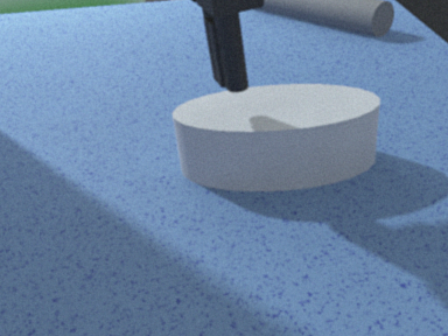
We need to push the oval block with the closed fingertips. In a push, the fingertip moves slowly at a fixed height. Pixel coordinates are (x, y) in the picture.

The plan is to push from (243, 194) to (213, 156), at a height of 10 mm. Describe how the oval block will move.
It slides, and turns clockwise by about 30° (seen from above).
